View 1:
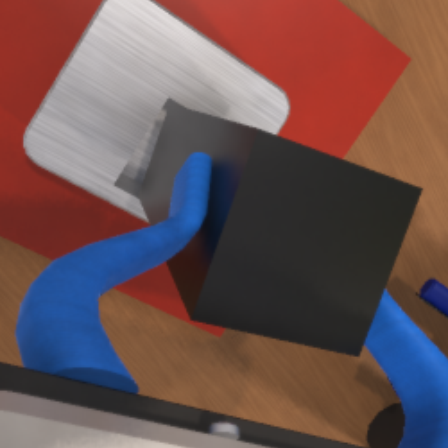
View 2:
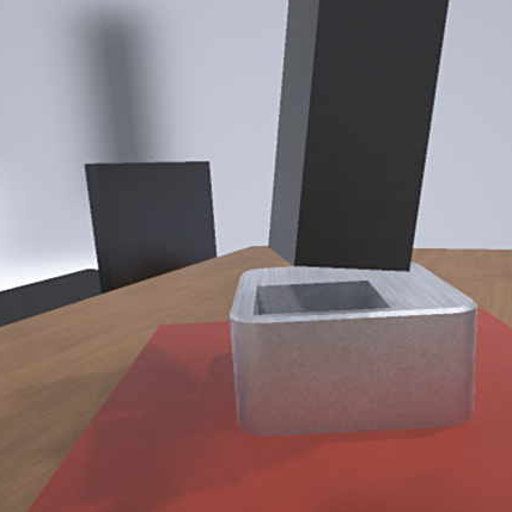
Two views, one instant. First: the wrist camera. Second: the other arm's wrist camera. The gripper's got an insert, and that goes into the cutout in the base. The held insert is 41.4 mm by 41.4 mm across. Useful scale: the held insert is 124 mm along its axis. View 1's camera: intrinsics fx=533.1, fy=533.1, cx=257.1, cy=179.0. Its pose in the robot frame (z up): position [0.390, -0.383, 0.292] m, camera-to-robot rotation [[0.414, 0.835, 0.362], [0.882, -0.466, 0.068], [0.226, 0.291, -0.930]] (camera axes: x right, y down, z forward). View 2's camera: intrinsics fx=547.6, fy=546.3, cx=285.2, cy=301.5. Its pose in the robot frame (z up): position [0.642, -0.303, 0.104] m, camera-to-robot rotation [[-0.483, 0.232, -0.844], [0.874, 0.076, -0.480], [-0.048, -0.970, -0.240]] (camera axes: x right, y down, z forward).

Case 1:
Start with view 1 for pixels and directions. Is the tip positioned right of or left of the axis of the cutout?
Right
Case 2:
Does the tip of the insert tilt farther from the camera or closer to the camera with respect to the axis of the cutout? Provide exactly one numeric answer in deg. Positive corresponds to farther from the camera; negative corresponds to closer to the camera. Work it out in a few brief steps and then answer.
Tip at (199, 165)
50 mm back along its center line: (227, 186)
If it were straight, that would be at (217, 203)
The difference has a component of 11.2 px closer to the camera
At about 2.7 px/mm, that's 11.2 / 2.7 = 4.1 mm
Its tail end leans asin(4.1 / 50) = 5° that way, so its tip points farther from the camera
So: 5
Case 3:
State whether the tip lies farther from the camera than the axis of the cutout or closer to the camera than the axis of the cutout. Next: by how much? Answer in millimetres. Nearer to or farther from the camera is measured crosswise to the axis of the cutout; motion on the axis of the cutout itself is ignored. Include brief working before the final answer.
View 1: tip at (199, 165), cutout at (185, 167)
View 2: tip at (333, 258), cutout at (316, 295)
Let g be the gap along the axis, d the offset away from view 1's camera, and s the offset to the right in view 1
s ≈ 6.2 mm
In view 1 it looks 1.1 mm out along the axis: 0.29 g + 0.96 d - 0.04 s = 1.1
In view 2 it looks 13.6 mm out along the axis: 0.97 g - 0.2 d - 0.12 s = 13.6
Solving: g = 14.2 mm, d = -2.9 mm
So: Closer, 2.9 mm
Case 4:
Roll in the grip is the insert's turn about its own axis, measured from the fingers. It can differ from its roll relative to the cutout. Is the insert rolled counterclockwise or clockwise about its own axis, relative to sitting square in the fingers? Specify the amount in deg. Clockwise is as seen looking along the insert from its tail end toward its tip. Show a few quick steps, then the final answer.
Across its tip, its midline runs from (184, 209) to (215, 119)
Square in the fingers, that would run from (180, 208) to (218, 121)
So it's rolled about 4° counterclockwise
So: Counterclockwise, 4°
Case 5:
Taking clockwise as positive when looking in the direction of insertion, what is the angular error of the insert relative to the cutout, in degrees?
-12°
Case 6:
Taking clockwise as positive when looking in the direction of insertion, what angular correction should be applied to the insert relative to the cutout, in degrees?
12°
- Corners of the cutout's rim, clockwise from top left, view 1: (168, 97), (254, 150), (200, 232), (113, 185)
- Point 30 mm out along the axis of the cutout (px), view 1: (192, 187)
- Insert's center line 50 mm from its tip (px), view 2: (349, 117)
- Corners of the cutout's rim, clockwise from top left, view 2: (256, 286), (367, 280), (391, 307), (253, 315)
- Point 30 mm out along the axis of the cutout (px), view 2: (314, 216)
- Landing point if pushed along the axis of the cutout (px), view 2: (334, 295)
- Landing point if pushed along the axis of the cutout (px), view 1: (195, 156)
